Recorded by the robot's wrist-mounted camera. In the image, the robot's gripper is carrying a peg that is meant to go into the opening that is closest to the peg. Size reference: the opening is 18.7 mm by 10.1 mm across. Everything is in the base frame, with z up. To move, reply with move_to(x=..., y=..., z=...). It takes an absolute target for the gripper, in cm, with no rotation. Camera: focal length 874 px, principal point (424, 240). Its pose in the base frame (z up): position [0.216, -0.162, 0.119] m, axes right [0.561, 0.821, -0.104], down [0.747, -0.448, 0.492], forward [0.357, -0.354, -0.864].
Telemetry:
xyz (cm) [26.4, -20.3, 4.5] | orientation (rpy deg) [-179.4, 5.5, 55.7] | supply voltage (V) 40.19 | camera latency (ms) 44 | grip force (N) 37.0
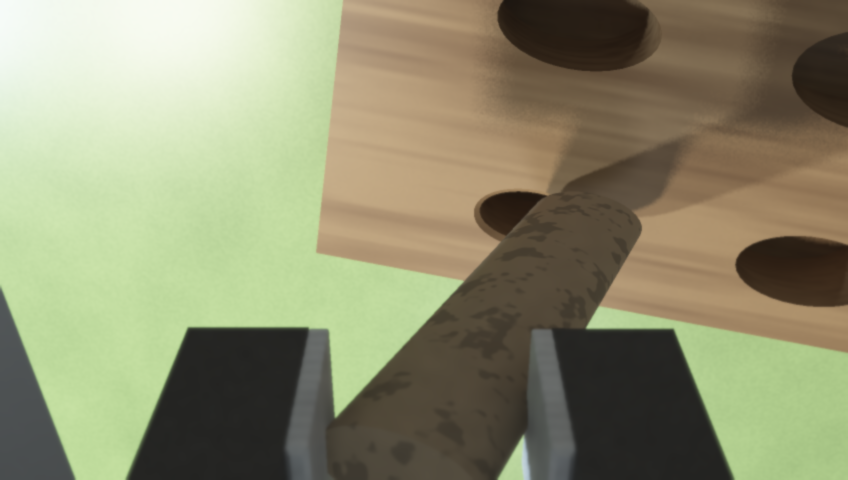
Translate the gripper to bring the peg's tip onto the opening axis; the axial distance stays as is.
move_to(x=26.3, y=-21.3, z=4.5)
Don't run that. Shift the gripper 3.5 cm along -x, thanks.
move_to(x=22.9, y=-20.3, z=4.5)
